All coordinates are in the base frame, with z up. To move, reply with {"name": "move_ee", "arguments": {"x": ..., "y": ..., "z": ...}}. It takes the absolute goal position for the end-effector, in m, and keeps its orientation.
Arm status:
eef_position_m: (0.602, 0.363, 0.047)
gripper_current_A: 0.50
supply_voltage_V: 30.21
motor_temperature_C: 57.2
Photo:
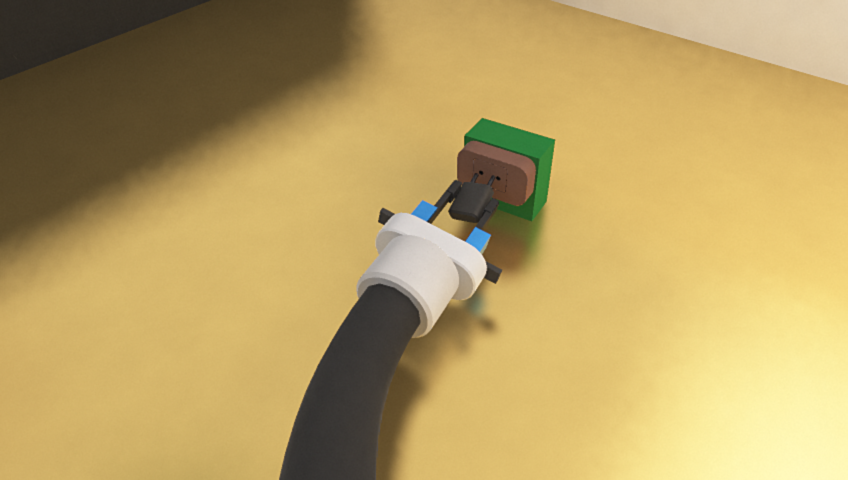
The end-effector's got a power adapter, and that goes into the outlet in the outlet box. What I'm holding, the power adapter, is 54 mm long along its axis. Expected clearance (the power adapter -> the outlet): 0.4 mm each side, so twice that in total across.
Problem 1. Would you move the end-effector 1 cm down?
{"name": "move_ee", "arguments": {"x": 0.602, "y": 0.363, "z": 0.037}}
